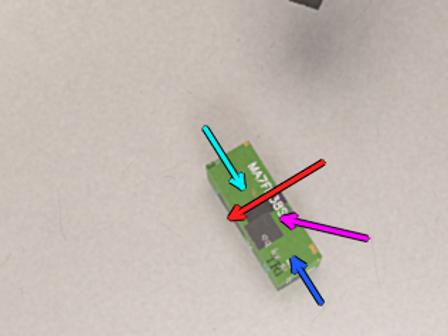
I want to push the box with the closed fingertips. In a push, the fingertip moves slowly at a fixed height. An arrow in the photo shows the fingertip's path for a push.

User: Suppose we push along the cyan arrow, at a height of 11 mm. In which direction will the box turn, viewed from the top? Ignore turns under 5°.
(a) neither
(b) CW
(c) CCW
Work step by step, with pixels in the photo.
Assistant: The push goes from [205, 128] to [242, 187].
In the photo, it goes mostly down.
The center of mass is at [263, 216].
The push's line passes through the center of mass.
Pushing down, through the center of mass, slides it with almost no turn.
Answer: a
